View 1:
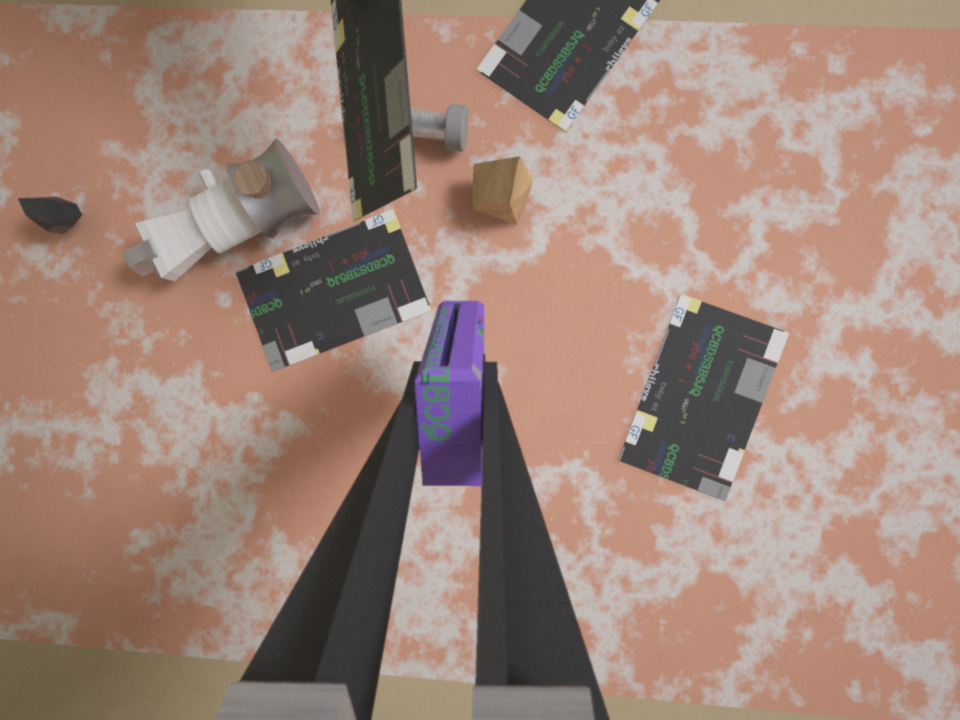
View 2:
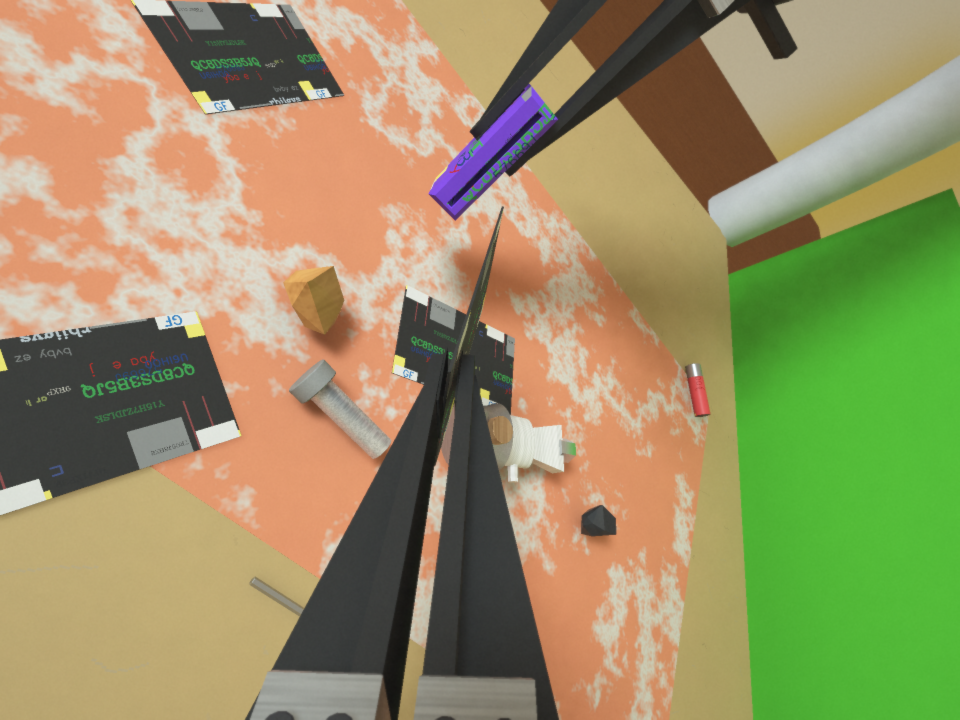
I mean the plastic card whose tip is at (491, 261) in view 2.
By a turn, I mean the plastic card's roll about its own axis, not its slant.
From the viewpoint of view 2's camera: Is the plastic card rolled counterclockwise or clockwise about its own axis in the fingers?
Clockwise
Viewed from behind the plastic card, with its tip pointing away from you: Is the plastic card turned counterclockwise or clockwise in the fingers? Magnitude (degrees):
Clockwise, 8.5 deg
